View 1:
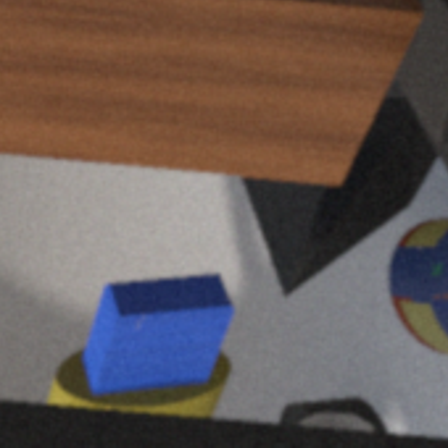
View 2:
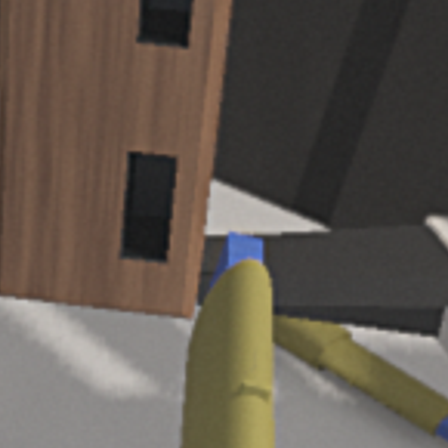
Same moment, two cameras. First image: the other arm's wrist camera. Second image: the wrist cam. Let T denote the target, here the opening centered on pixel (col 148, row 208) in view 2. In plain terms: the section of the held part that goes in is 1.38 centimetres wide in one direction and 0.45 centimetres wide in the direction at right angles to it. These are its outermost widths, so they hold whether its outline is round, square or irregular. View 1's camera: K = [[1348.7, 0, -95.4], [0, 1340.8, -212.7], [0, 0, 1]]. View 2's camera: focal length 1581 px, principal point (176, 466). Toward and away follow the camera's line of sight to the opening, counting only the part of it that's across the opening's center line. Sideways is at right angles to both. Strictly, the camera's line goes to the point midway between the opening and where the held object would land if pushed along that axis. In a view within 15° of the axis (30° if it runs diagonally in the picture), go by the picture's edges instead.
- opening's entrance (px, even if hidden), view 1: (166, 121)
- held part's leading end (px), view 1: (170, 294)
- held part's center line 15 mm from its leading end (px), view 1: (144, 370)
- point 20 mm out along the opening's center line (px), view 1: (130, 226)
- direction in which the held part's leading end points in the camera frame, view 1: [0.09, -0.81, -0.58]
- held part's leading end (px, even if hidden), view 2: (229, 278)
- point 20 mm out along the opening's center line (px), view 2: (133, 272)
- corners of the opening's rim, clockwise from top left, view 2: (129, 152), (176, 158), (165, 262), (121, 257)
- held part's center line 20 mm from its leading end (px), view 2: (227, 353)
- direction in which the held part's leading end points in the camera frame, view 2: [0.04, -0.56, 0.83]
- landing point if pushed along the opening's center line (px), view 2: (234, 232)
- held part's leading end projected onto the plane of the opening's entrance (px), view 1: (200, 217)
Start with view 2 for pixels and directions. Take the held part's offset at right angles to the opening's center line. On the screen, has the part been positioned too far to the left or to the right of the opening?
It has been positioned too far to the right.
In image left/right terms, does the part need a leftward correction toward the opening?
Yes
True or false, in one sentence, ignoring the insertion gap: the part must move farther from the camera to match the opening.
False, it must not move farther from the camera.
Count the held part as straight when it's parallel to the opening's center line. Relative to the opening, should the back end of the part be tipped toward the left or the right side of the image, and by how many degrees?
Toward the left side, 2 degrees
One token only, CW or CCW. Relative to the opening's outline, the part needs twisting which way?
CCW
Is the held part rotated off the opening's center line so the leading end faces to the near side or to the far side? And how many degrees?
near side, 1 degree
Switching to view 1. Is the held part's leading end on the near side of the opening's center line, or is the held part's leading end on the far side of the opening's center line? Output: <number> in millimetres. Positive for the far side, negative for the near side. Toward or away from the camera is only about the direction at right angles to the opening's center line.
-11
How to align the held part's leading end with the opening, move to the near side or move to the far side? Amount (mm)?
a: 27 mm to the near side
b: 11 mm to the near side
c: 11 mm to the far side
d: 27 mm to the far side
c
